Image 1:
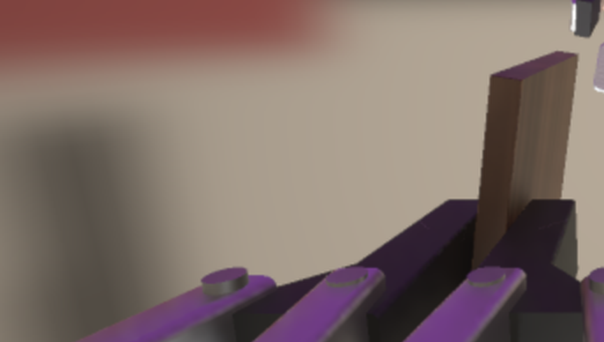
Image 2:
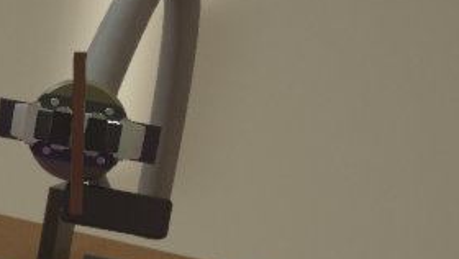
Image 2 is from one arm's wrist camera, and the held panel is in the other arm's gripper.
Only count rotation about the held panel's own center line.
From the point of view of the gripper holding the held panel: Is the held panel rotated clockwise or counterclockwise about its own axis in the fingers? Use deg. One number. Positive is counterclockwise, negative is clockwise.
-9
